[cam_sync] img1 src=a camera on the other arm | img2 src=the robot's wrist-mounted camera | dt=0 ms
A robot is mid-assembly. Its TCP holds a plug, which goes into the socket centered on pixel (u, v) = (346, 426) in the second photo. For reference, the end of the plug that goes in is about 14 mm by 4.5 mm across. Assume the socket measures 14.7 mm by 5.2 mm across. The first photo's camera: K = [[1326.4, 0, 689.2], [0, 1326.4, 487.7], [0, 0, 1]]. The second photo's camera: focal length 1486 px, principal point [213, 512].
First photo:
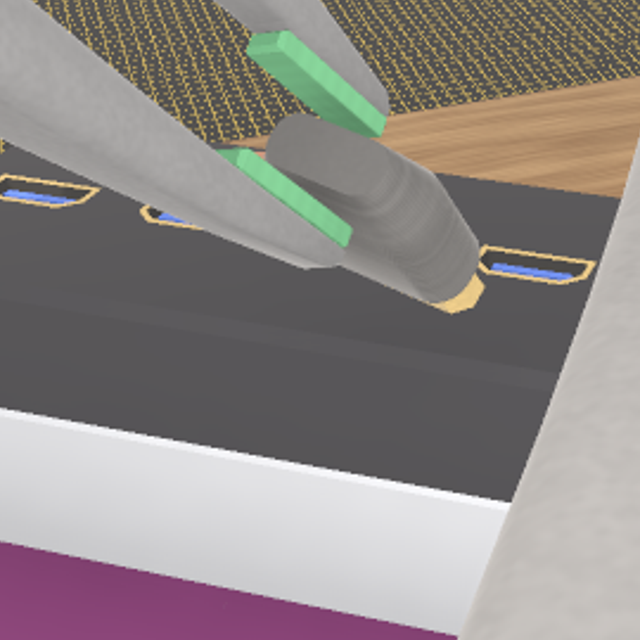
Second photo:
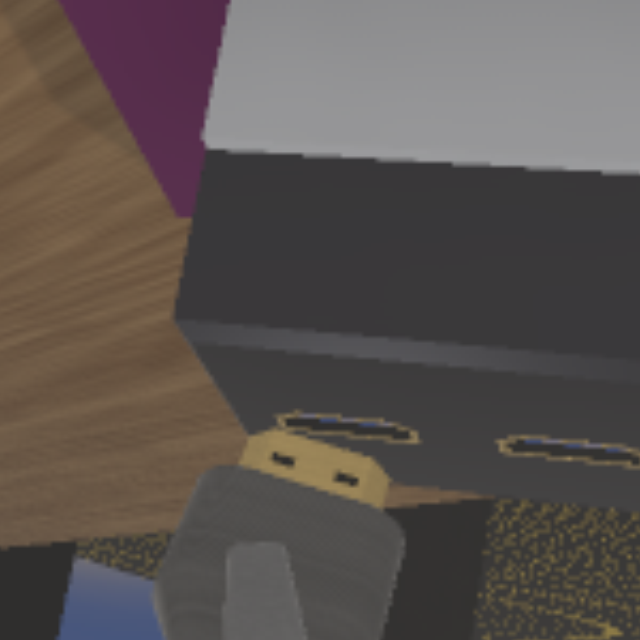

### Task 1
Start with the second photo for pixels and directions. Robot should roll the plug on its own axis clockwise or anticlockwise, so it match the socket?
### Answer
anticlockwise
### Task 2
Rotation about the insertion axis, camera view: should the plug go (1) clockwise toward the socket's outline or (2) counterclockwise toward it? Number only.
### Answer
2
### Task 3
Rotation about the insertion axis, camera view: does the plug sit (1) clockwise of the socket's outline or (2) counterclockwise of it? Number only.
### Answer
1
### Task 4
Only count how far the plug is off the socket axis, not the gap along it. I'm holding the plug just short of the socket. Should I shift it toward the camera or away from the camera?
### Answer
I should shift it away from the camera.
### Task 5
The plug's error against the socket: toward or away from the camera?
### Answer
Toward
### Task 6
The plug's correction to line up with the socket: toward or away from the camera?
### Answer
Away
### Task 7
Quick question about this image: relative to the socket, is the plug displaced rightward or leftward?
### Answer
It's displaced leftward.
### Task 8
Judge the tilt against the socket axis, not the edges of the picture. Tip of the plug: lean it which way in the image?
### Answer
Left
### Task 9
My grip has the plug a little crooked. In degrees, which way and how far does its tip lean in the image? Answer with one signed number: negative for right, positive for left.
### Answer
-6°
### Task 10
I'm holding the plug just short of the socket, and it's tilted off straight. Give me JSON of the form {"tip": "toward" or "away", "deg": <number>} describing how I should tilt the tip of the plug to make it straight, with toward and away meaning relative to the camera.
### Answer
{"tip": "toward", "deg": 34}
